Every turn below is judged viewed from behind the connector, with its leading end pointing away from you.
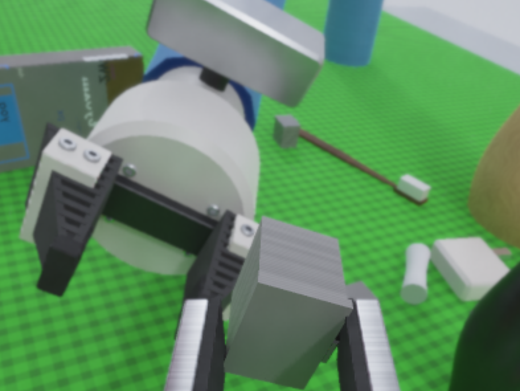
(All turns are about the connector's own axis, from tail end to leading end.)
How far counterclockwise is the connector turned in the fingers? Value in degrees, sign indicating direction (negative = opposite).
-20
